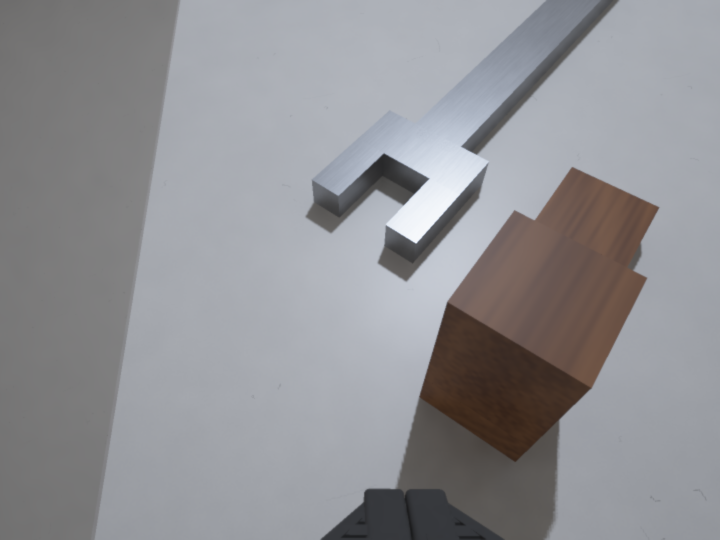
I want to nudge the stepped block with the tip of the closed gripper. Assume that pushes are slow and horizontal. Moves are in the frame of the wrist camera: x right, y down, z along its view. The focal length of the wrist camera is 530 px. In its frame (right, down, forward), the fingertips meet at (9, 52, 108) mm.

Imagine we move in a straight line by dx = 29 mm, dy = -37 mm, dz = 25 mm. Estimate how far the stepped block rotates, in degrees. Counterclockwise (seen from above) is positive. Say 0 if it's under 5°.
0

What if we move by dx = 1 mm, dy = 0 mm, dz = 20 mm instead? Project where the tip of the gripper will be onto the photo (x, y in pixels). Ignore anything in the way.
(402, 487)

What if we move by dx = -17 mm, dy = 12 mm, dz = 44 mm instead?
(330, 495)

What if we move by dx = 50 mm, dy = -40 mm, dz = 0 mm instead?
(650, 332)

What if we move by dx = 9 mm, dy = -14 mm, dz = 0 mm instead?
(447, 461)

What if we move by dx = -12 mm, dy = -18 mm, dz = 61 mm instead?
(351, 377)

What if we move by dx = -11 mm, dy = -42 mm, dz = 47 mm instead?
(353, 306)
